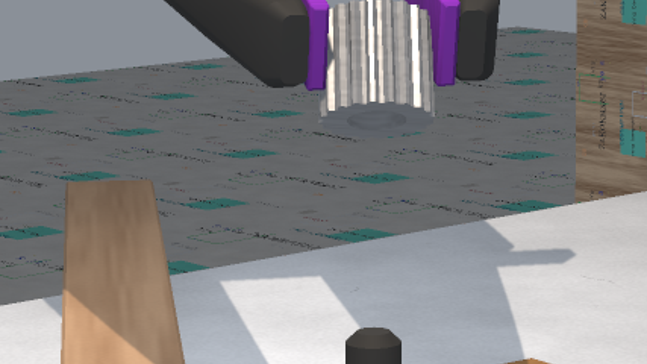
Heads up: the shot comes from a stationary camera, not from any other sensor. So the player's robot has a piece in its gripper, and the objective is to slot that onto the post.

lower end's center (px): [376, 120]
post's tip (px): [373, 331]
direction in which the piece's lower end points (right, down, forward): [0.03, 0.94, -0.34]
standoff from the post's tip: 26.9 mm
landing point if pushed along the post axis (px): [377, 336]
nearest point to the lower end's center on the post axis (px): [372, 117]
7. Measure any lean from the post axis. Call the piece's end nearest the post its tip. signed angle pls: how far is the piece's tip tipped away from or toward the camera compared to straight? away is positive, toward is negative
-27°
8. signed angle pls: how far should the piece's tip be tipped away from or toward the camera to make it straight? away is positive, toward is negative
+27°
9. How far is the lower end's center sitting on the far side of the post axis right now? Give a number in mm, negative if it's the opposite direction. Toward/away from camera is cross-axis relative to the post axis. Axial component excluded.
-2.7
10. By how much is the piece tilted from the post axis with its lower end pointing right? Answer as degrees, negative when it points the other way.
1
